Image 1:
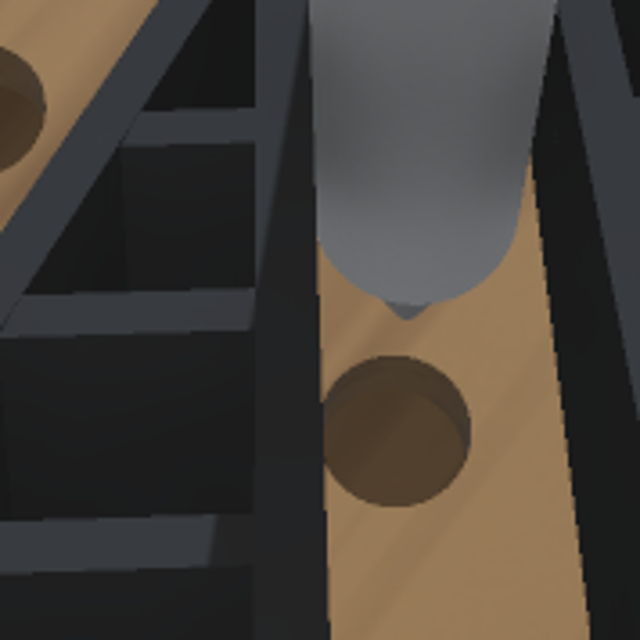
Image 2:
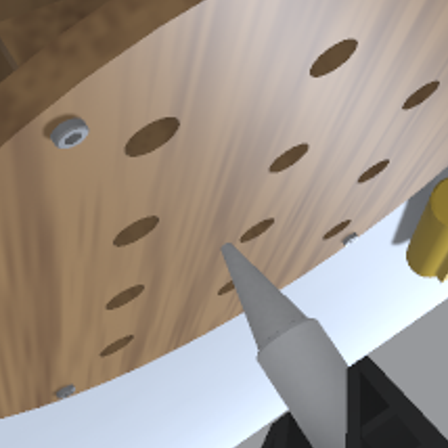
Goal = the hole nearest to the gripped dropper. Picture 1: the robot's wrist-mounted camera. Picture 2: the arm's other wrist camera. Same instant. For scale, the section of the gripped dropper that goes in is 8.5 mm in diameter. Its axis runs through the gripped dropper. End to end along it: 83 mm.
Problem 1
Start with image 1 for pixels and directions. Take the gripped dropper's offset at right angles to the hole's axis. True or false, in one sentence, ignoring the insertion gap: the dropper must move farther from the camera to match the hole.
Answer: False, it must not move farther from the camera.

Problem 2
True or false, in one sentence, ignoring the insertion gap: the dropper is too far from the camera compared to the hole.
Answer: True, it is too far from the camera.

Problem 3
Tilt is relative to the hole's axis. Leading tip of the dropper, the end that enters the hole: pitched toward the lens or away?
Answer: Away

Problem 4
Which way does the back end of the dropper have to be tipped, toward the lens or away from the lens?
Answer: Away from the lens

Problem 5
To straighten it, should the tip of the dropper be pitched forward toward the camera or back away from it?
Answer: The tip should be pitched forward toward the camera.
